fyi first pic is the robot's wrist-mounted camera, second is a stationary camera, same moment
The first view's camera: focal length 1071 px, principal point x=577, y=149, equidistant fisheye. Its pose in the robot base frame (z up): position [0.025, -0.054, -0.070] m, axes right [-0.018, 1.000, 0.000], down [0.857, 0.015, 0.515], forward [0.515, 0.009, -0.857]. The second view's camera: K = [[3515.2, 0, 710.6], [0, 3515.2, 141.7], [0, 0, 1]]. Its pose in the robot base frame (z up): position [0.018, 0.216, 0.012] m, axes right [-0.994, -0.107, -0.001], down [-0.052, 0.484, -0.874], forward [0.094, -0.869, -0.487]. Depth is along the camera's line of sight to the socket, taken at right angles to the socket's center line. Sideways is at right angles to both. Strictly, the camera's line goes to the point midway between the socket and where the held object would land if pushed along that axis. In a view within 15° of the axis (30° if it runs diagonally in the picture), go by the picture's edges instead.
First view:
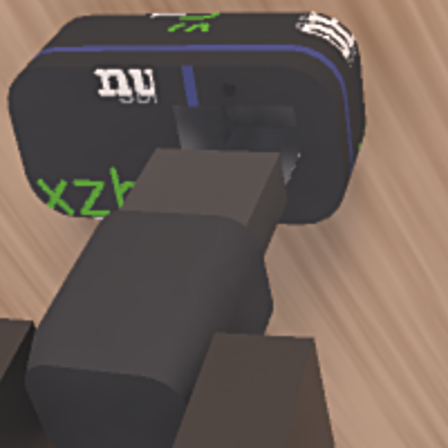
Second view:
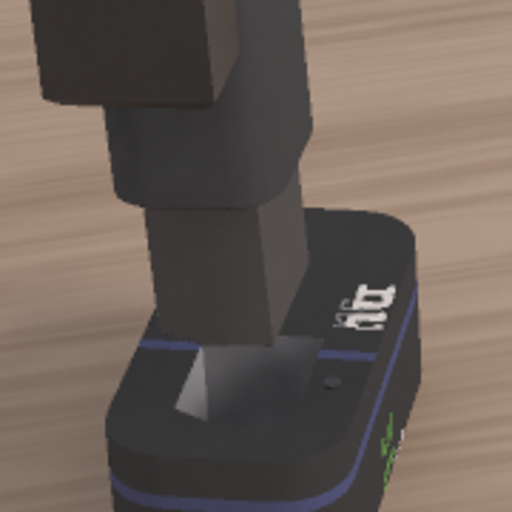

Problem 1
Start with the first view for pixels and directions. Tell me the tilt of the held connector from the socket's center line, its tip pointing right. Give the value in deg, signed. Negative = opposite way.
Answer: 0
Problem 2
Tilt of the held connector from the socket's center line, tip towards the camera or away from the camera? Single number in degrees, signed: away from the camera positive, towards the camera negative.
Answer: -3
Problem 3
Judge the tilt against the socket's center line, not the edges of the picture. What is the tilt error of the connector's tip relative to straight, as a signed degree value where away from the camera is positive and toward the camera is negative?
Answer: -3°
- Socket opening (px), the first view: x=238, y=146
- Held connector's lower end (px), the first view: x=225, y=188
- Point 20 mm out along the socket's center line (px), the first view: x=199, y=223
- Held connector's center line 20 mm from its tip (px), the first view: x=179, y=281
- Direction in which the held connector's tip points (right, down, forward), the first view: [0.04, -0.55, 0.83]
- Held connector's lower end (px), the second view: x=232, y=304
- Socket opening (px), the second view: x=247, y=379
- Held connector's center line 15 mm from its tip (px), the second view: x=218, y=182
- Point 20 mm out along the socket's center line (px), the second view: x=235, y=223
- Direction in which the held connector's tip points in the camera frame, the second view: [0.04, 0.89, 0.45]
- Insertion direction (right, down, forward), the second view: [0.00, 0.87, 0.49]
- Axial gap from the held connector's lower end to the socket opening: 10 mm
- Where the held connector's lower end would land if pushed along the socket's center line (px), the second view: x=238, y=382
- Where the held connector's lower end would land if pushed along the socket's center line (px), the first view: x=244, y=151
